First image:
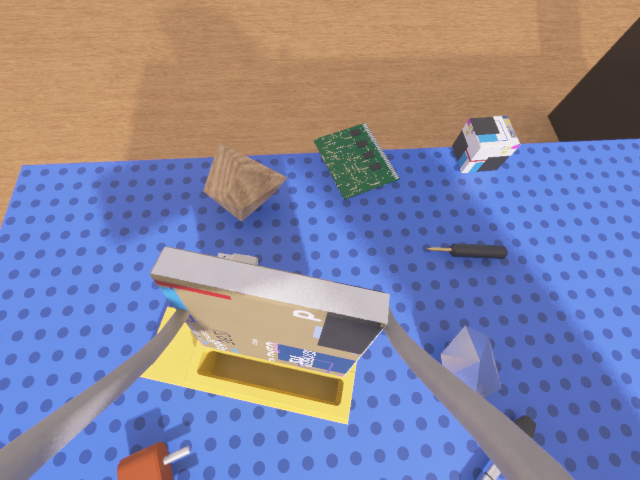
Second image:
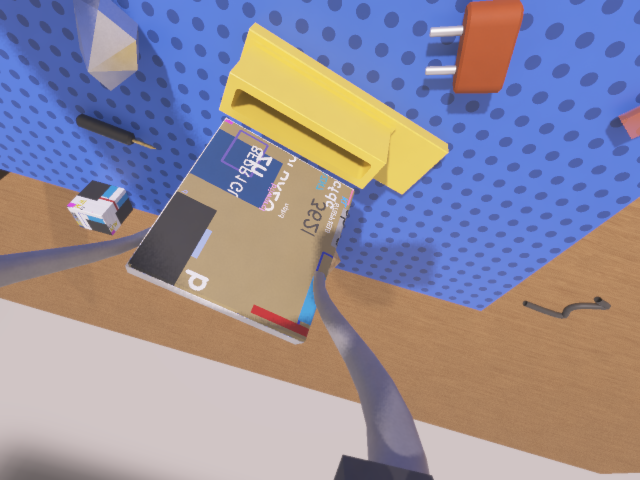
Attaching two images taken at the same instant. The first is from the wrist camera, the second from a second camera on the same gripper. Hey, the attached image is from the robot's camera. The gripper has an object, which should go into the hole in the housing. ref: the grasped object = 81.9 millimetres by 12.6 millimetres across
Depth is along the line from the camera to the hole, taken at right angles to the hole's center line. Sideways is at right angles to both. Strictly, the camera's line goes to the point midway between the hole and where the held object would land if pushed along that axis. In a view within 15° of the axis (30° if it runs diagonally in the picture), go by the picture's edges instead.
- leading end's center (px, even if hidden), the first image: (275,350)
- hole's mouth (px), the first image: (270,376)
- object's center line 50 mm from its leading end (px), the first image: (273,321)
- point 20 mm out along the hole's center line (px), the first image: (266,376)
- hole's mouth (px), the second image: (303,137)
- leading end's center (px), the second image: (290,160)
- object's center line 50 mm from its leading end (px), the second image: (255,232)
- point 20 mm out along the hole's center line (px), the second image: (293,159)
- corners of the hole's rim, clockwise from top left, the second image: (236,86), (372,165), (359,180), (230,107)
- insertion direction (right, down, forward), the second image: [0.22, -0.74, 0.63]
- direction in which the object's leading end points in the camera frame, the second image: [0.31, -0.81, 0.49]
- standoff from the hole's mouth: 6.2 mm
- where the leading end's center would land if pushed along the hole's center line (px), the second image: (293,154)
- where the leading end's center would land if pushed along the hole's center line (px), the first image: (276,351)
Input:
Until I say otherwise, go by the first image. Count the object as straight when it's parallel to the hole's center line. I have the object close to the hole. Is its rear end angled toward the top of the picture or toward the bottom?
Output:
Top
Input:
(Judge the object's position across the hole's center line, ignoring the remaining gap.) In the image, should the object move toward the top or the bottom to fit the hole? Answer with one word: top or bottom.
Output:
bottom
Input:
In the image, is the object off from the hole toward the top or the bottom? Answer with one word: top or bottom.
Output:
top
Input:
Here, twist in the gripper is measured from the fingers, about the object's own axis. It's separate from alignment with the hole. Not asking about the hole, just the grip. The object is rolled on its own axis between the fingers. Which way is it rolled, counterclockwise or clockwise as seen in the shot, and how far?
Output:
Clockwise, 14°
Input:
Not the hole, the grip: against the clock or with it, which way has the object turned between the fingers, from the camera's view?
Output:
with
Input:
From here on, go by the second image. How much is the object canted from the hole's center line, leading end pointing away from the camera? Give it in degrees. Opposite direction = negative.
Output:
-10
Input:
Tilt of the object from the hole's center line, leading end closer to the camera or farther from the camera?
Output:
closer
